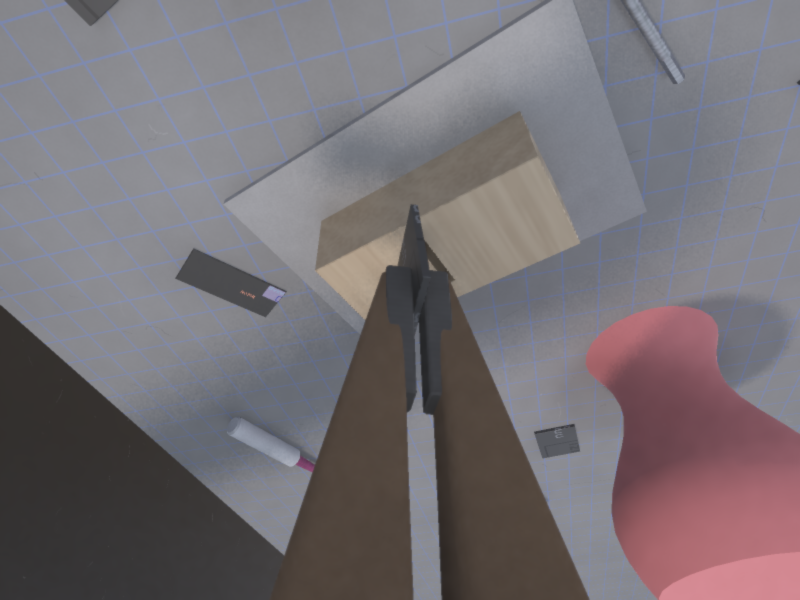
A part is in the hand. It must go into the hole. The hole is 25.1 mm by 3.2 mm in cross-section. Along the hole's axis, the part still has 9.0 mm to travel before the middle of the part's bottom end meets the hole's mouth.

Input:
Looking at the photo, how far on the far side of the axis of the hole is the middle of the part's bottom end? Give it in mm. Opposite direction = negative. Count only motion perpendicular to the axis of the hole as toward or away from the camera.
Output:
-18

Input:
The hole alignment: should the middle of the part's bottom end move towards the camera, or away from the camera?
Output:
Away

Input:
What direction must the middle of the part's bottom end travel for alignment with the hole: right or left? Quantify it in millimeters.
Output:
8 mm right

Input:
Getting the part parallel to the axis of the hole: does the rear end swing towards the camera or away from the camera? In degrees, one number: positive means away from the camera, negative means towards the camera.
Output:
1

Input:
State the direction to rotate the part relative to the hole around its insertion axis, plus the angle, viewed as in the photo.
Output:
counterclockwise, 42°

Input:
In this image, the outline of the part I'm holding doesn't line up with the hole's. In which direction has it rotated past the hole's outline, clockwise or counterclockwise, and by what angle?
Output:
Clockwise, 42°.
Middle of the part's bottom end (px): x=406, y=237
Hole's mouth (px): x=433, y=259
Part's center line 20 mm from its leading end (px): x=413, y=281
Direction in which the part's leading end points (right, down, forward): [-0.08, -0.69, 0.72]
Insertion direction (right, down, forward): [-0.03, -0.71, 0.70]
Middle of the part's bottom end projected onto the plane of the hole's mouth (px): x=405, y=219
